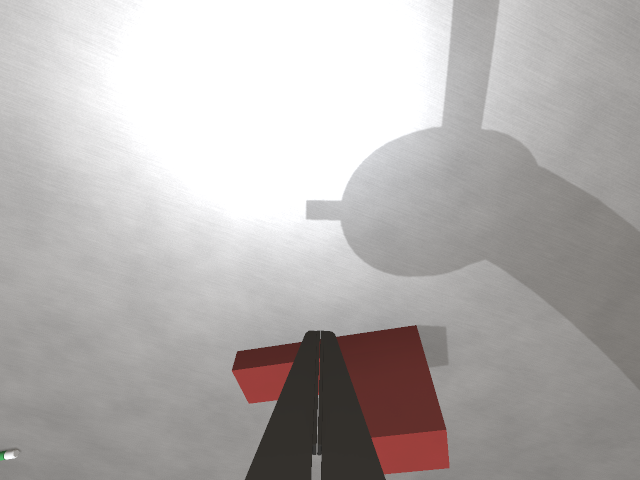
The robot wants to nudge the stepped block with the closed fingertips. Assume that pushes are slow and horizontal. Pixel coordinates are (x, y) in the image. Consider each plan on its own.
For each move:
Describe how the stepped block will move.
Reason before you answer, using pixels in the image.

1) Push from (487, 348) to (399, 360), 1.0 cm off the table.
Center of mass: (362, 388)
Looking along the push, its line passes 0.1 cm left of the center of mass.
That leaves almost no lever to turn it.
Answer: It slides along with almost no turn.

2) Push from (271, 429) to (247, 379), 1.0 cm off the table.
Center of mass: (362, 388)
Looking along the push, its line passes 7.6 cm left of the center of mass.
Pushing on the left turns it clockwise.
Answer: It slides, and turns clockwise by about 10° (seen from above).

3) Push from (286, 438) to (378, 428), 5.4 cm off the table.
Center of mass: (362, 388)
Looking along the push, its line passes 0.1 cm left of the center of mass.
That leaves almost no lever to turn it.
Answer: It slides along with almost no turn.
